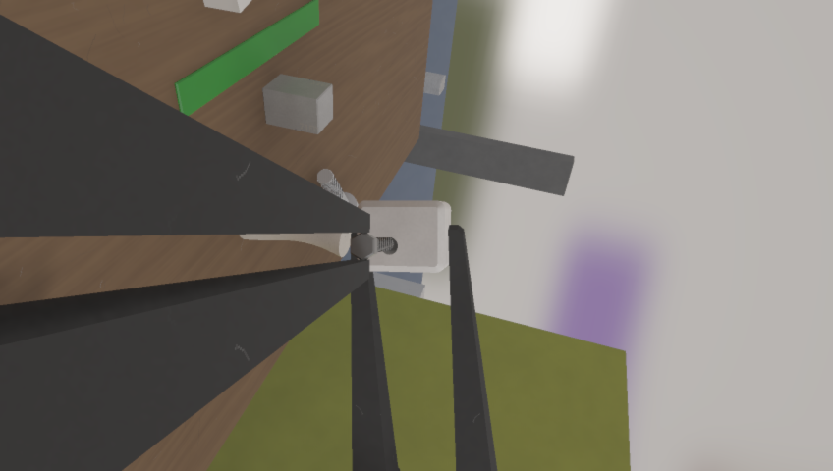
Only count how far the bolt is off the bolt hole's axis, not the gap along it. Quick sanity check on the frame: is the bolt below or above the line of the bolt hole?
Above
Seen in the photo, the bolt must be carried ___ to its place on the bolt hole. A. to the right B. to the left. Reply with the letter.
B
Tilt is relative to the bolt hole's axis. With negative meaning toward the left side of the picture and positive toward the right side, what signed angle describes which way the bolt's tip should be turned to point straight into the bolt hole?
-2°
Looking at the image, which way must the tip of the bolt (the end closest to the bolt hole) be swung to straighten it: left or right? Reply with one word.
left
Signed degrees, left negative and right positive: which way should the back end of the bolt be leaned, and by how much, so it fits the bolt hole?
+2°
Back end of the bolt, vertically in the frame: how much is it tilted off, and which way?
2°, up
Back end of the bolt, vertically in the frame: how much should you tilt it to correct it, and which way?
2°, down
